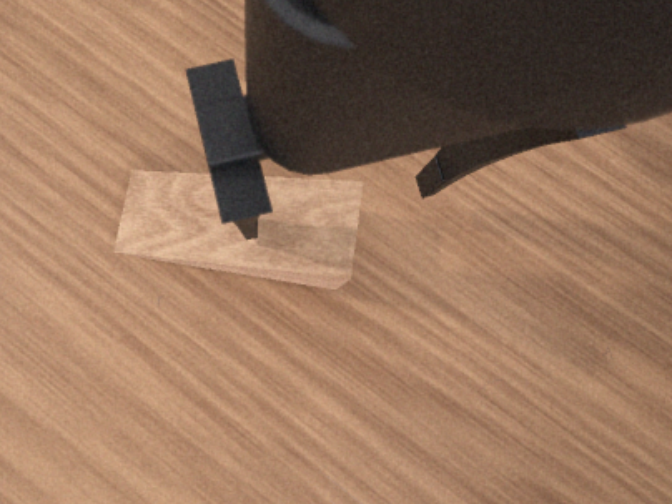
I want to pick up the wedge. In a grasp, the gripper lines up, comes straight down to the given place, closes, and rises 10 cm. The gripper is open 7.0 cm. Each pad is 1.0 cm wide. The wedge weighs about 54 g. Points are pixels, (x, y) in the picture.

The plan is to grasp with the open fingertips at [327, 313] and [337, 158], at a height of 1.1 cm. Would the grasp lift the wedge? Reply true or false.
true
